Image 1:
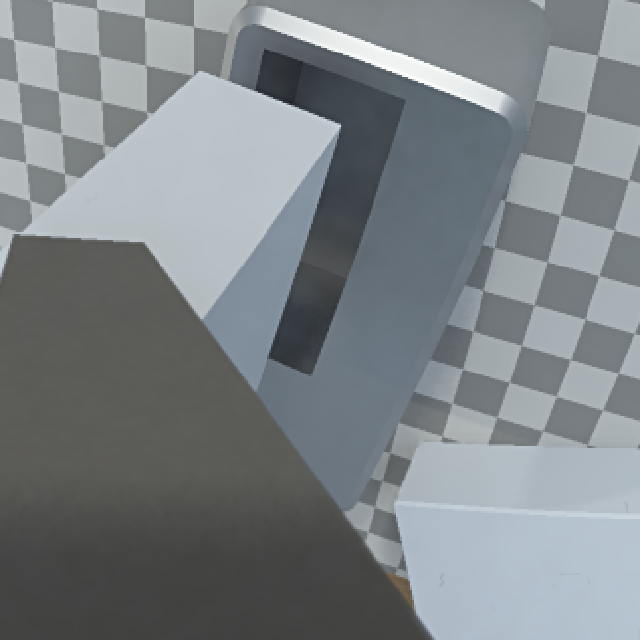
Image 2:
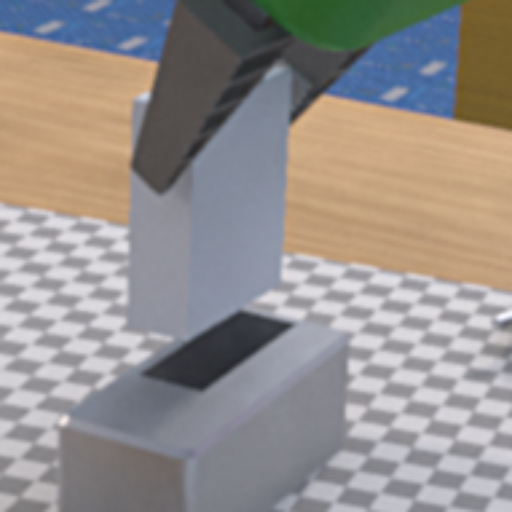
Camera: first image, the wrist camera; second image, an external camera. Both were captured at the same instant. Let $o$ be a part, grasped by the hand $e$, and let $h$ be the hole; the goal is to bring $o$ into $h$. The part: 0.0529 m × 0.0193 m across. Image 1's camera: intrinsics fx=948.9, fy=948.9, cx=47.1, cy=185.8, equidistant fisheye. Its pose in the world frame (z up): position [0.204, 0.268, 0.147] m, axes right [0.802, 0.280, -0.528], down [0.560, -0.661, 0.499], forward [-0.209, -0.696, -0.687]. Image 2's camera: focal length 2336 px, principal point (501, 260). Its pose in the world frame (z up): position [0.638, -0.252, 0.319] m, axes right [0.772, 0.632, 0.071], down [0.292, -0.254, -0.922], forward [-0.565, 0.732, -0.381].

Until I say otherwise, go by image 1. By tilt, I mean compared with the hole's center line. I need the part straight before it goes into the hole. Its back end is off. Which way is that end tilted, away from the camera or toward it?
Toward the camera.
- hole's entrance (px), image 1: (292, 229)
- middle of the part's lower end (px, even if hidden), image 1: (230, 256)
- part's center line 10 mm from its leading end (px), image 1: (201, 295)
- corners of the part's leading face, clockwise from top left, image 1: (206, 75), (336, 125), (247, 404), (147, 356)
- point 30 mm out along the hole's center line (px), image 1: (210, 355)
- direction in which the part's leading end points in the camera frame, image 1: [0.53, -0.46, 0.71]
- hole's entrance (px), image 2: (220, 348)
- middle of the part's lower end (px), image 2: (206, 306)
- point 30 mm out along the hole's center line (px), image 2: (222, 251)
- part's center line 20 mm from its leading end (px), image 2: (208, 240)
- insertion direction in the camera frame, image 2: [-0.07, 0.92, 0.38]
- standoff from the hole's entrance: 11.7 mm
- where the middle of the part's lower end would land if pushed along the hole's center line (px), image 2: (205, 343)
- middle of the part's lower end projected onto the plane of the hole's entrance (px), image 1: (261, 213)
